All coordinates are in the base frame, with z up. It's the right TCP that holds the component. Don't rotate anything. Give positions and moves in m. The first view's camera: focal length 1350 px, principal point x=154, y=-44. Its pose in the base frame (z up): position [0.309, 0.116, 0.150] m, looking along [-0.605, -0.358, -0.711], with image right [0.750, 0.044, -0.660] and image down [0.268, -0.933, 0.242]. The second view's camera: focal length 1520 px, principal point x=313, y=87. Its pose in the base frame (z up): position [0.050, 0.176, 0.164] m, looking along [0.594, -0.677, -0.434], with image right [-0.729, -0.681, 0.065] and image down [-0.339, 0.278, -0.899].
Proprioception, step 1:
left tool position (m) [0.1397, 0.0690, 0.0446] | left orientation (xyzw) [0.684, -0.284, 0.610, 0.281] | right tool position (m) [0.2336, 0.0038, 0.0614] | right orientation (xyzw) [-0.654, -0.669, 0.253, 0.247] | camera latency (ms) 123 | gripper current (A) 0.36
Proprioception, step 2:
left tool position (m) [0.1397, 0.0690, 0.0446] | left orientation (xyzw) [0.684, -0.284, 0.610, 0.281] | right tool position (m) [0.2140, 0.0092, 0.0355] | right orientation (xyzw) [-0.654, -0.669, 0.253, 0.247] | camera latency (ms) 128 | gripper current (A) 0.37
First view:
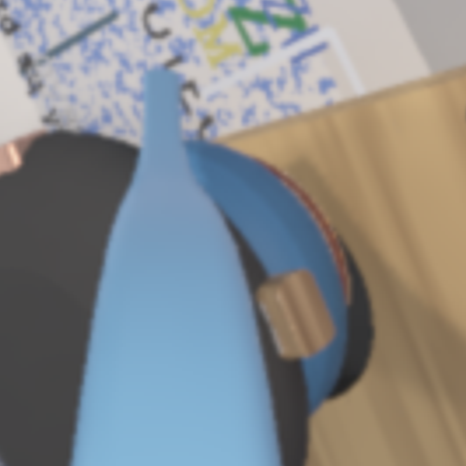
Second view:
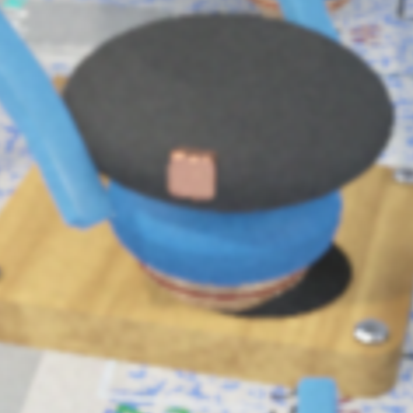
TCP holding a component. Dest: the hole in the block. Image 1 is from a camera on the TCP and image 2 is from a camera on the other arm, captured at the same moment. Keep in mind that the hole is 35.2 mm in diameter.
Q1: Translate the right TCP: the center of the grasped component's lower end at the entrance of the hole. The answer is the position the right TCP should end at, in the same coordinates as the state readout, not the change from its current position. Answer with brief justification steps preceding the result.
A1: Now at [0.2140, 0.0092, 0.0355]
Move by [-0.0009, -0.0093, -0.0010]
x: 0.2140 - 0.0009 = 0.2131
y: 0.0092 - 0.0093 = -0.0001
z: 0.0355 - 0.0010 = 0.0345
=> [0.2131, -0.0001, 0.0345]
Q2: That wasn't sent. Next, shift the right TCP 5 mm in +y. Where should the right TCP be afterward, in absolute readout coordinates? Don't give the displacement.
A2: [0.2140, 0.0142, 0.0355]
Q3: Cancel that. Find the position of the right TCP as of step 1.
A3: [0.2336, 0.0038, 0.0614]
